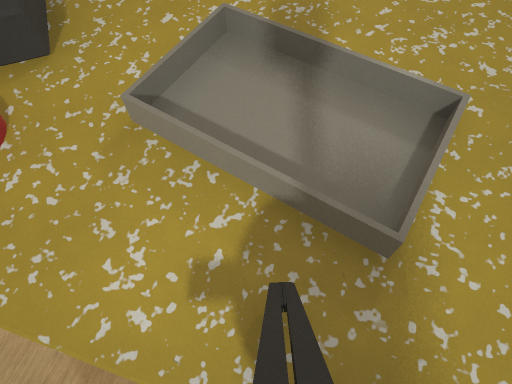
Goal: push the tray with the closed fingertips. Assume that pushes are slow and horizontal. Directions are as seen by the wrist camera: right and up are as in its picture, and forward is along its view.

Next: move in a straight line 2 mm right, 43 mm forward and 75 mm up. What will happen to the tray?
It slides along with almost no turn.
